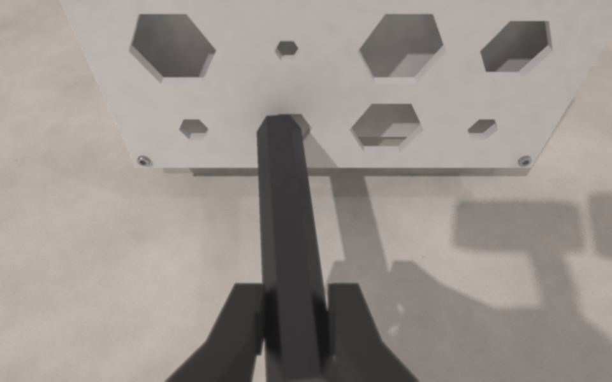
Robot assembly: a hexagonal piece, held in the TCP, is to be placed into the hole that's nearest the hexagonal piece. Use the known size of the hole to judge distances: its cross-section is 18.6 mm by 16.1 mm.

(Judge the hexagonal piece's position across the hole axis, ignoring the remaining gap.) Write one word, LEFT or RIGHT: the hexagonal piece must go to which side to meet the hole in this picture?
RIGHT

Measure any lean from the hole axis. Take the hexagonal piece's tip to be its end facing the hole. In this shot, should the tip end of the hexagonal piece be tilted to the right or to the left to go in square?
It should be tilted to the right.

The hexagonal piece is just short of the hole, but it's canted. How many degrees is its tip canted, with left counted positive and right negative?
+5.9°

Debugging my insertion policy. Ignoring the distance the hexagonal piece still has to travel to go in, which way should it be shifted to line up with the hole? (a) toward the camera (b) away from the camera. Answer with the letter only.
b
